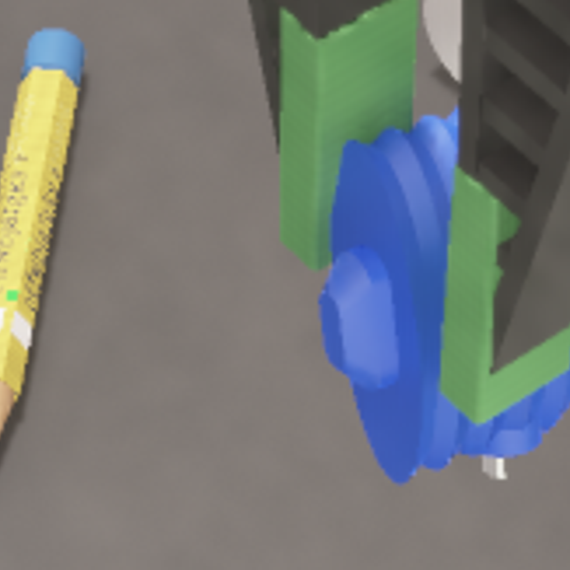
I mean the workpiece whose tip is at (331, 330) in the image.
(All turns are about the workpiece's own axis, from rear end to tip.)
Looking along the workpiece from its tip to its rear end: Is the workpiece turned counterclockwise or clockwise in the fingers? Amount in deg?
26 deg counterclockwise
